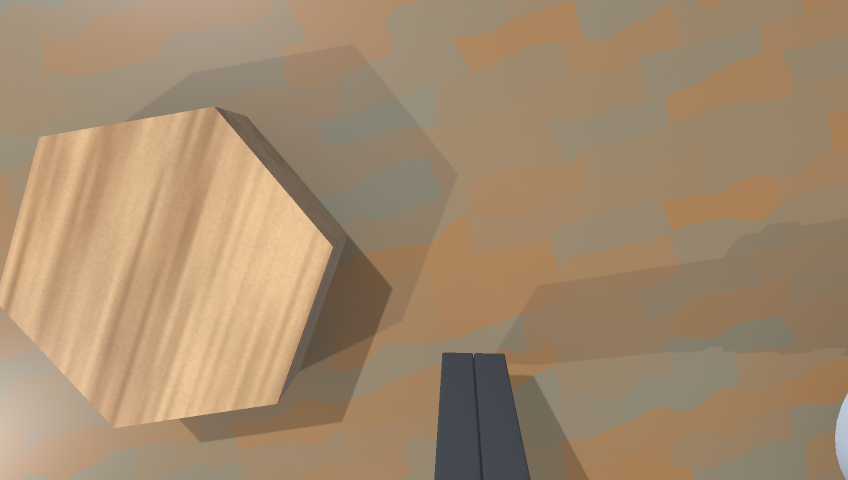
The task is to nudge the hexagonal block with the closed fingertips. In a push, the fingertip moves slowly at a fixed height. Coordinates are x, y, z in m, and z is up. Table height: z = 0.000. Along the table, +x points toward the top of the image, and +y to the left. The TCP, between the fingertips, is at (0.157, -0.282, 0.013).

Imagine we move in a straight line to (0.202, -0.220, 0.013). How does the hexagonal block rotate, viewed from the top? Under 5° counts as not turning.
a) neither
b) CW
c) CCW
c

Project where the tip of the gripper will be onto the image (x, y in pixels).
(213, 195)

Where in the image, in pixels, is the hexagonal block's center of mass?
(182, 266)

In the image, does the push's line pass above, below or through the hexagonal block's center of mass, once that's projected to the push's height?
Above it

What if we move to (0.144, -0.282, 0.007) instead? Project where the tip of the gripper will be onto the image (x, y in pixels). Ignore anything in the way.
(469, 415)

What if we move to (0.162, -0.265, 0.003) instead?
(405, 345)

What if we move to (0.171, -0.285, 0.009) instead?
(481, 316)

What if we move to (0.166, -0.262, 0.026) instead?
(384, 359)

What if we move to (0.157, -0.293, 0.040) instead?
(536, 433)
